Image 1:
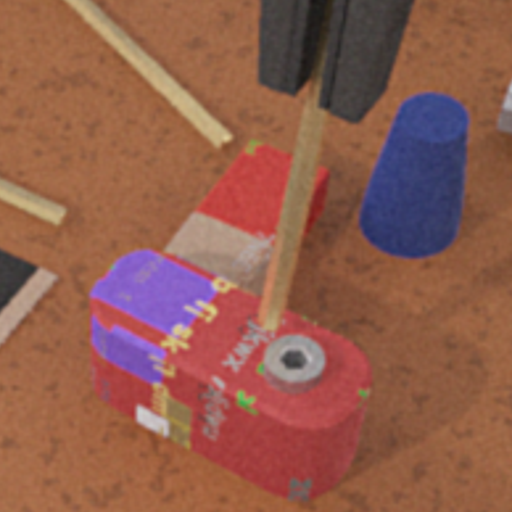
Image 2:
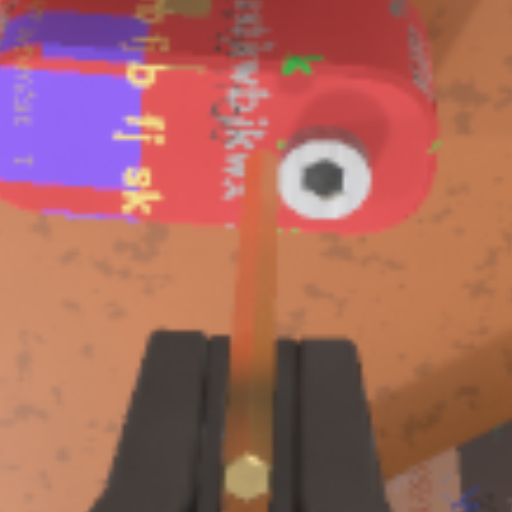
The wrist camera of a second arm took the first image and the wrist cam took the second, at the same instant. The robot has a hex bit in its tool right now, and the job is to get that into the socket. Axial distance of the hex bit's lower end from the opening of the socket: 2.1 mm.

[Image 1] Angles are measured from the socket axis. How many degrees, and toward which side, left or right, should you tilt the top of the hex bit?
3.7 degrees, left

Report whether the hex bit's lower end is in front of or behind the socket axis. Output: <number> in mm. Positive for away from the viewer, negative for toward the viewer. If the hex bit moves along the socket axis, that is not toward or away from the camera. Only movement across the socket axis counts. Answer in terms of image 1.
5.9

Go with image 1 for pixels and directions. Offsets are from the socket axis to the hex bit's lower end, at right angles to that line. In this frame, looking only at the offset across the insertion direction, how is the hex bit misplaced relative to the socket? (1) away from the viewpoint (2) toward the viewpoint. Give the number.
1

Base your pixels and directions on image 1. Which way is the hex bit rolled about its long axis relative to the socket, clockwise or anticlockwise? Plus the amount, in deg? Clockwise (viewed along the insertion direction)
Hard to tell from this view: probably between 25.0 deg clockwise and 7.0 deg anticlockwise. A closer look or another angle would help.

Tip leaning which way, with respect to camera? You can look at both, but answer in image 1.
Toward the camera.

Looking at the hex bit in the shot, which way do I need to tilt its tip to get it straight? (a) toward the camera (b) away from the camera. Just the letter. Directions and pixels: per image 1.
b
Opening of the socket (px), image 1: (294, 358)
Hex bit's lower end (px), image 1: (269, 324)
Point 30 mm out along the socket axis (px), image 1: (311, 253)
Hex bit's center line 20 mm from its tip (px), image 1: (287, 244)
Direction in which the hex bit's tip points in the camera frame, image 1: [-0.03, 0.65, 0.76]
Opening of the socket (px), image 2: (323, 180)
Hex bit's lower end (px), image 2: (262, 164)
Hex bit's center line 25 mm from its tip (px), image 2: (258, 246)
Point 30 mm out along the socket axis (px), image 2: (325, 319)
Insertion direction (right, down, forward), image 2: [-0.03, -0.39, 0.92]
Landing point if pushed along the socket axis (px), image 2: (262, 156)
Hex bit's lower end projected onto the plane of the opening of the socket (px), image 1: (268, 331)

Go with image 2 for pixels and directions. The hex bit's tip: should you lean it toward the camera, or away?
toward

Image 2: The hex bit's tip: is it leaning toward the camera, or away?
away
